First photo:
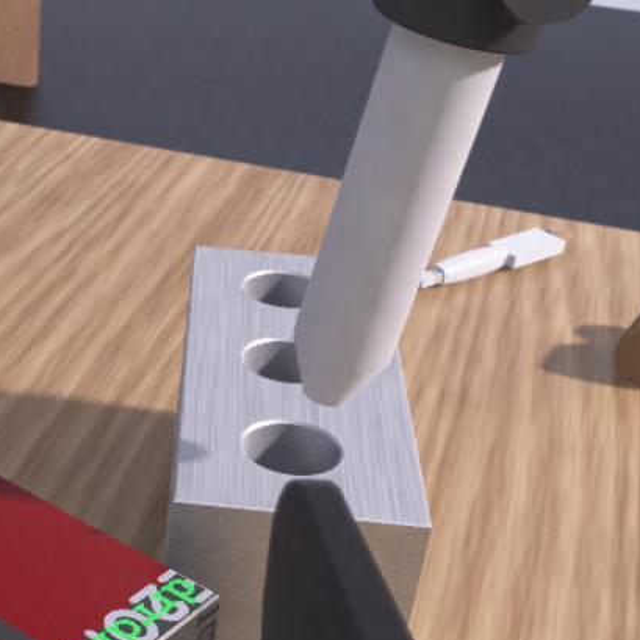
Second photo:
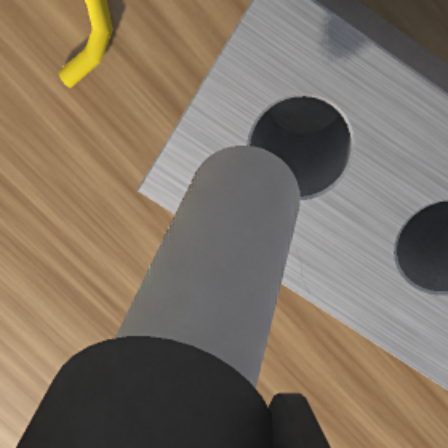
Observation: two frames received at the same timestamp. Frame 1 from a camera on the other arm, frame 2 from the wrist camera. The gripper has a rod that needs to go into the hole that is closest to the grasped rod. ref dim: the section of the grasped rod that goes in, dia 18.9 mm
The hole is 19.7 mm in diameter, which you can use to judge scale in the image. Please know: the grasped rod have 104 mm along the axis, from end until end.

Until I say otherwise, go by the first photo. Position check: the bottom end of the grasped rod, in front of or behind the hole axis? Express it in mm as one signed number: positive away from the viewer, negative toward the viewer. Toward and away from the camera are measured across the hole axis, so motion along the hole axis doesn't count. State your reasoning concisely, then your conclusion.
The first photo: leading end at (324, 395), hole at (291, 446)
The second photo: leading end at (254, 171), hole at (299, 148)
Let g be the gap along the axis, d the offset away from the first photo's camera, and s the offset to the right in the first photo
s ≈ 4.6 mm
In the first photo it looks 10.7 mm out along the axis: 0.85 g + 0.53 d - 0.01 s = 10.7
In the second photo it looks -7.7 mm across the axis (right is positive): 0.8 d - 0.6 s = -7.7
Solving: g = 16.5 mm, d = -6.2 mm
Answer: -6.2
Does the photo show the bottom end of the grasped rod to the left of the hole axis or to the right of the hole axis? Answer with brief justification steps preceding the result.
Leading end at (324, 395), hole at (291, 446)
Gap along the axis ≈ 16.5 mm
Pushed straight in, it lands at (311, 466)
Its miss has a component of 23.1 px to the right
Scale that way ≈ 5.06 px/mm
Offset = 23.1 / 5.06 = 4.6 mm
Answer: right
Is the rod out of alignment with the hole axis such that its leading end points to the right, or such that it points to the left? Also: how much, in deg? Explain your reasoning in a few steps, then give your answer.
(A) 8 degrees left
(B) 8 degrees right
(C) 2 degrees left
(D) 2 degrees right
Leading end at (324, 395)
50 mm back along its center line: (410, 149)
If it were straight, that would be at (368, 144)
The difference has a component of 42.6 px to the right
At about 5.95 px/mm, that's 42.6 / 5.95 = 7.2 mm
Its rear end leans asin(7.2 / 50) = 8° that way, so its leading end points to the left
Answer: A
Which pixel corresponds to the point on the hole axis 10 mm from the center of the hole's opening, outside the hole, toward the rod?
(298, 404)
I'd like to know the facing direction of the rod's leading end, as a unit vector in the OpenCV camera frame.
[-0.19, 0.81, 0.55]
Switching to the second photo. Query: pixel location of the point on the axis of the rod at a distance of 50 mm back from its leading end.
(198, 325)
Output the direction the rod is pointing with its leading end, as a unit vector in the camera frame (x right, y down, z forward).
[0.26, -0.62, 0.74]
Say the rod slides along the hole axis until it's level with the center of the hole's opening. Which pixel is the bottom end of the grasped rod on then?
(260, 146)
